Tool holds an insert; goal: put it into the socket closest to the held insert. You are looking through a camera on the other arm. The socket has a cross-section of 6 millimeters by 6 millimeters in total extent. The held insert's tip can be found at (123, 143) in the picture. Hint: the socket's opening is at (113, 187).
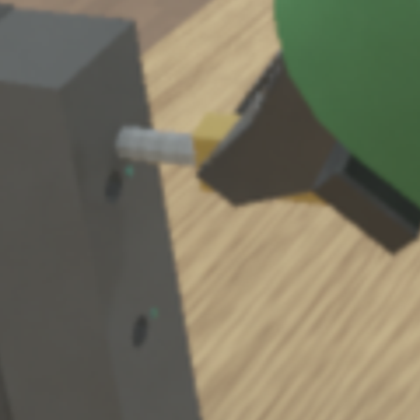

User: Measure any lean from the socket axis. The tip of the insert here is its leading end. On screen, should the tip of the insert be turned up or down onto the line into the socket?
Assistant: up
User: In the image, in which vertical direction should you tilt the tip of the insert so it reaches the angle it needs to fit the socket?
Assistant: Up
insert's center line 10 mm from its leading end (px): (171, 148)
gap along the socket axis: 0.4 mm
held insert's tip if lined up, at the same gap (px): (115, 187)
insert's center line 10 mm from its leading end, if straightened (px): (169, 150)
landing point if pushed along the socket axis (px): (121, 142)
